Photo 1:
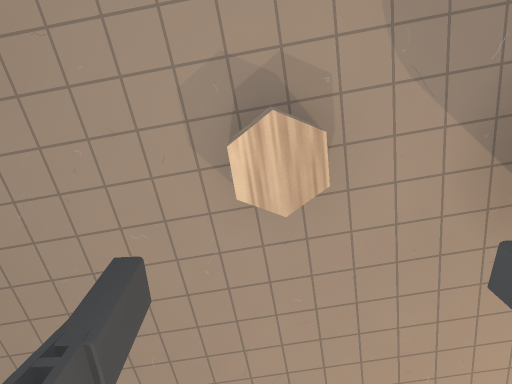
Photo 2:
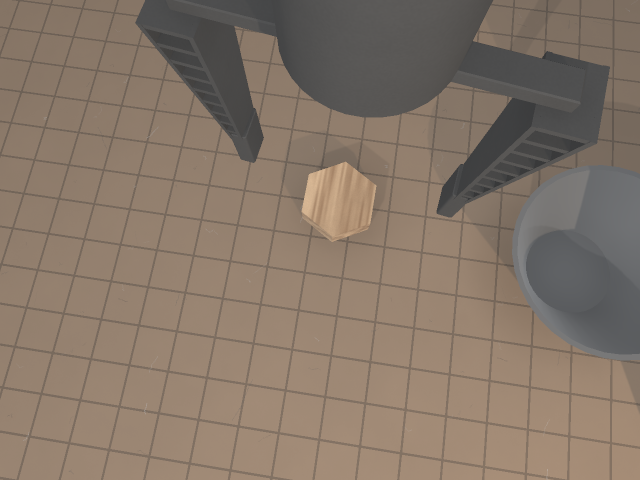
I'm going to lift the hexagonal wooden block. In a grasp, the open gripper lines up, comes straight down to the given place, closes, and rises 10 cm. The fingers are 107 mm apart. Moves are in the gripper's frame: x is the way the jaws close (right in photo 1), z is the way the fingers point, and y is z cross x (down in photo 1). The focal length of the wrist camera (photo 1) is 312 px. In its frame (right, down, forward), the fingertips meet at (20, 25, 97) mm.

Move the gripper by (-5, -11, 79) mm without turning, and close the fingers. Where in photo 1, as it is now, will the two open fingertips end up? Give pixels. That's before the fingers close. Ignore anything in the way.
(180, 172) and (380, 164)

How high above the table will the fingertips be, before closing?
21 mm

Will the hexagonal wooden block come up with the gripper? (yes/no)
no

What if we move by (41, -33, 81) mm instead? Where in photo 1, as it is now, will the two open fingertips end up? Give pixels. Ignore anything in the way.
(265, 126) and (472, 117)

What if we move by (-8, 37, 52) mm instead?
(174, 279) and (384, 270)

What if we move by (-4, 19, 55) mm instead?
(179, 243) and (393, 234)
